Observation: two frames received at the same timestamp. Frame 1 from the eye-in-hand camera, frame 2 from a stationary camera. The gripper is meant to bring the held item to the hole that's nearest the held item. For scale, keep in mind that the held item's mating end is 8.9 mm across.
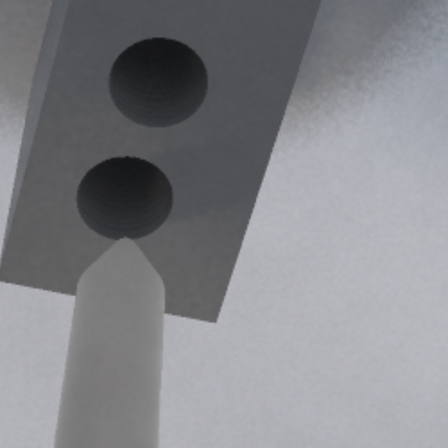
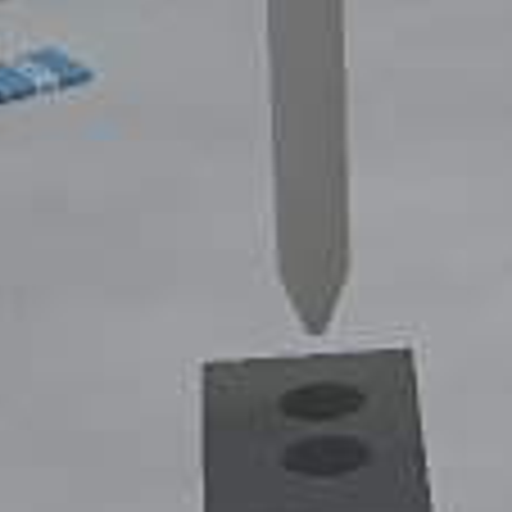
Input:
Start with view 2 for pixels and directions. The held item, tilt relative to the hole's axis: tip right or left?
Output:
left
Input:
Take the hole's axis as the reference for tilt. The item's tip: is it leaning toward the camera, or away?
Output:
toward
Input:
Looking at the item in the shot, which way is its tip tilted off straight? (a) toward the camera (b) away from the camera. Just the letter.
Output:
a
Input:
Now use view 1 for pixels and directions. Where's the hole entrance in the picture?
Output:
(124, 198)
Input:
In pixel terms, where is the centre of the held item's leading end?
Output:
(125, 246)
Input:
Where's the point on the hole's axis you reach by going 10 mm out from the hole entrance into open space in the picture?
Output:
(123, 249)
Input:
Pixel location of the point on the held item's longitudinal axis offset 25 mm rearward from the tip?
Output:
(109, 414)
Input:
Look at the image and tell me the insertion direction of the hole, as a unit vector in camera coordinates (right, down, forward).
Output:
[-0.08, -0.34, 0.94]
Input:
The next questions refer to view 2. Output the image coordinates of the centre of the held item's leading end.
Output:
(315, 331)
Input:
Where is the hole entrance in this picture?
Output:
(322, 401)
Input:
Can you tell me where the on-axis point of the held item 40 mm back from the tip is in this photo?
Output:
(305, 10)
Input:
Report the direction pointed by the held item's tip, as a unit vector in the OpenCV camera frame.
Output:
[0.01, 0.92, 0.39]
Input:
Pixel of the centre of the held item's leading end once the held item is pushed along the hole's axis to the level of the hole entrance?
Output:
(320, 400)
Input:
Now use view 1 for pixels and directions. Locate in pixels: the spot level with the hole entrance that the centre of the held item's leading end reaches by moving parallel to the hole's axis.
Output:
(126, 200)
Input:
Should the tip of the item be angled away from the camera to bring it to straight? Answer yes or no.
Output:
yes
